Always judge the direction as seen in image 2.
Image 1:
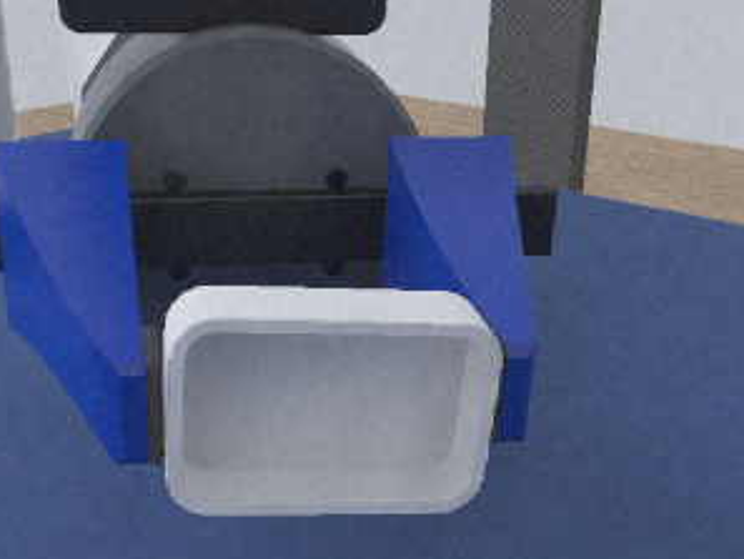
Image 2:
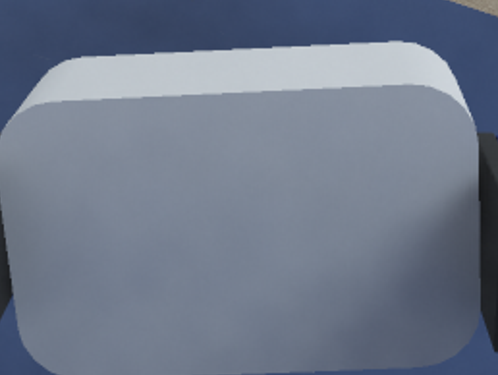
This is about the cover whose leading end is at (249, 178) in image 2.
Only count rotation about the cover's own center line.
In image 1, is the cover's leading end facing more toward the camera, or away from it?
toward
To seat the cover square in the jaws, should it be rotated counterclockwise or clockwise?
clockwise
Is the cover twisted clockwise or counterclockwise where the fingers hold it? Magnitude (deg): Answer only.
counterclockwise, 3 degrees
